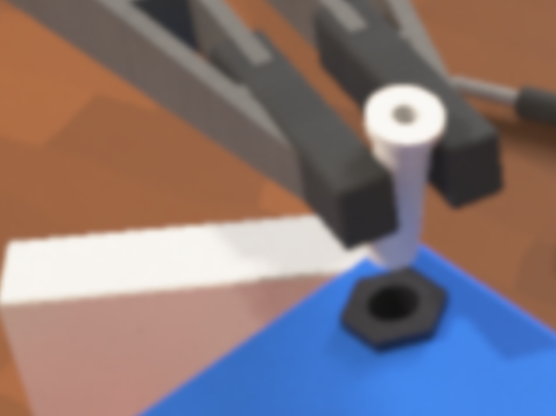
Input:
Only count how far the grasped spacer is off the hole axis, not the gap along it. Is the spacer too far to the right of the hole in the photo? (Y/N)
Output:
Y
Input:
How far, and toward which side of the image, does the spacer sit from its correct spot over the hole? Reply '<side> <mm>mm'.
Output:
right 1mm
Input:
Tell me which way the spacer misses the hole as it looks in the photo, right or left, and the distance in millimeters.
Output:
Right, 1 millimeter
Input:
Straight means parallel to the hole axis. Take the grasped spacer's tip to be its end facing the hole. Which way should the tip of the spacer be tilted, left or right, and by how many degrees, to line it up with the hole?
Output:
Right, 10 degrees
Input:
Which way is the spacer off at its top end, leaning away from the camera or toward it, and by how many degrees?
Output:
Toward the camera, 8°
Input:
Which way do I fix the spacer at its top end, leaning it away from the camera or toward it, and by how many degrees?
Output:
Away from the camera, 8°
